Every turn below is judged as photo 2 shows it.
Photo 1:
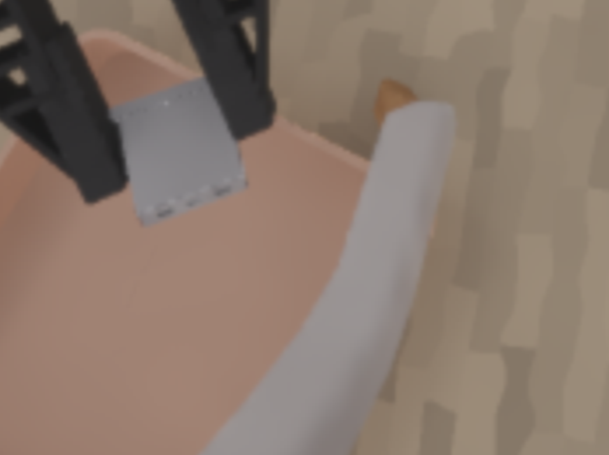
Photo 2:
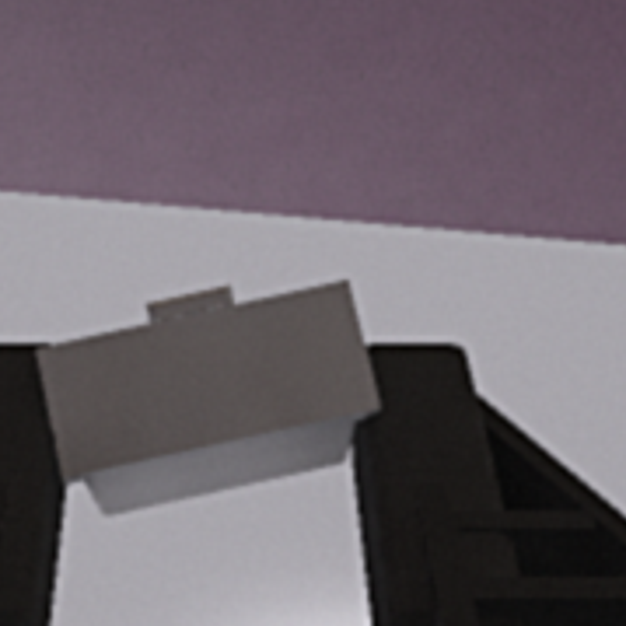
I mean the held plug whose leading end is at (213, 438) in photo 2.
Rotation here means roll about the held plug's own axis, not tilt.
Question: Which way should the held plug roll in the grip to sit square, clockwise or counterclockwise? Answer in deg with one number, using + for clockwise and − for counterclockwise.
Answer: 12.6
